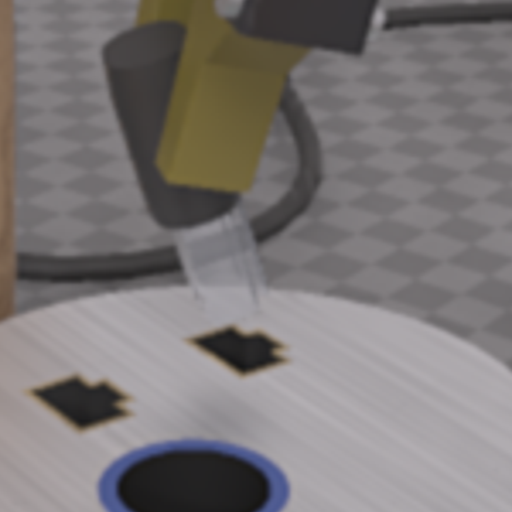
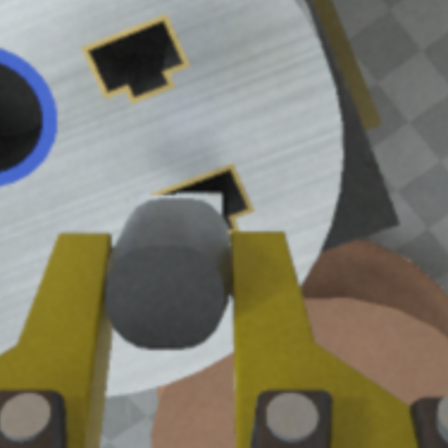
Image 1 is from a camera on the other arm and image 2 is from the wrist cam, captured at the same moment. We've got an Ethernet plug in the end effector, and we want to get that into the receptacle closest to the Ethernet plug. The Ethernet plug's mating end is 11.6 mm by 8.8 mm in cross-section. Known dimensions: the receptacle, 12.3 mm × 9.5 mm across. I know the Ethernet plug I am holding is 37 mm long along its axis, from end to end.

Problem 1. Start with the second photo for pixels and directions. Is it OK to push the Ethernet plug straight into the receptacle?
No. Tilt the Ethernet plug's rear end 17° away from the camera, pivoting on its tip. Turn it 21° counterclockwise, as seen from its rear end. Move the Ethernet plug 3.0 mm right and 2.3 mm away from the camera. Then guide it straight in.
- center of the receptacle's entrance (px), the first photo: (237, 350)
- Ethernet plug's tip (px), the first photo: (226, 302)
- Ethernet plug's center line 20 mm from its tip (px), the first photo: (184, 169)
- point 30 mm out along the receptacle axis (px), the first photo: (242, 140)
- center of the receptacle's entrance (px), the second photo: (202, 202)
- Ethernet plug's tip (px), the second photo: (181, 217)
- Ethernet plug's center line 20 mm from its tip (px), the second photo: (173, 254)
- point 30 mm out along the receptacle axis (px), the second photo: (198, 323)
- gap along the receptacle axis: 8.9 mm
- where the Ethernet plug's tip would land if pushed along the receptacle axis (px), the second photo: (183, 188)
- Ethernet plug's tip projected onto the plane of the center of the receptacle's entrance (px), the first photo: (224, 362)
